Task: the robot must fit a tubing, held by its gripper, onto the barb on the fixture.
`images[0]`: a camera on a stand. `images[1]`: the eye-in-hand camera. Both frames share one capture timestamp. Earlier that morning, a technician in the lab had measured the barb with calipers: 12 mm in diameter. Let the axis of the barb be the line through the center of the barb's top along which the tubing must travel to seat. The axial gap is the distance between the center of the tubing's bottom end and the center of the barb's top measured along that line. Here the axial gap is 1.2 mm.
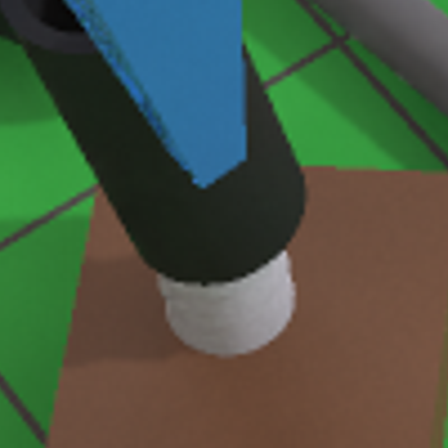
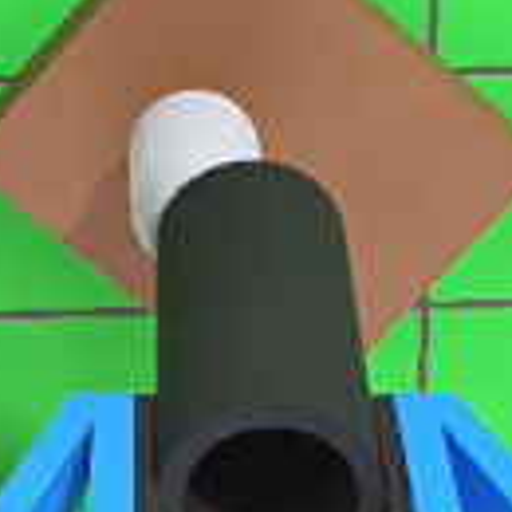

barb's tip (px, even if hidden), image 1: (203, 180)
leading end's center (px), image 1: (217, 206)
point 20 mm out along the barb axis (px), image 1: (172, 43)
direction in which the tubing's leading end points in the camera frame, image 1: [0.18, 0.47, 0.87]
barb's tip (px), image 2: (203, 228)
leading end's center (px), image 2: (250, 242)
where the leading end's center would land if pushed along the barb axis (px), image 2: (249, 237)
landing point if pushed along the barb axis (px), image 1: (219, 214)
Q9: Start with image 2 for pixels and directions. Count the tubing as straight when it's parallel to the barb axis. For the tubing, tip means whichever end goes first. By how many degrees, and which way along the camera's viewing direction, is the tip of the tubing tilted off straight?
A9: 8° toward the camera
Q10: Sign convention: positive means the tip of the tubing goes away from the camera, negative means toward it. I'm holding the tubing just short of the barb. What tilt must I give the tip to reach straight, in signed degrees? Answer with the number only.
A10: 8
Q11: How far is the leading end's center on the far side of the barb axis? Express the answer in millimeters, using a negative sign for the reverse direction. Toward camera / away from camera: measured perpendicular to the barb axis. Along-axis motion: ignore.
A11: 1.4
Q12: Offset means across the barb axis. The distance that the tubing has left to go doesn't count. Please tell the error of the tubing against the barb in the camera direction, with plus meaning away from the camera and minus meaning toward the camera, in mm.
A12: +1.4 mm
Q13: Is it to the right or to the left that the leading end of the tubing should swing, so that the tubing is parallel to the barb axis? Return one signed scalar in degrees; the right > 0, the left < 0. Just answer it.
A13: -3
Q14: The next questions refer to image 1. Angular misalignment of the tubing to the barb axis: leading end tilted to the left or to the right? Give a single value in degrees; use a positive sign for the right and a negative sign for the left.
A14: 8
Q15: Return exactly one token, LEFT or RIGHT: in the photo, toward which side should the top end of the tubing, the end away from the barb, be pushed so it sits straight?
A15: RIGHT
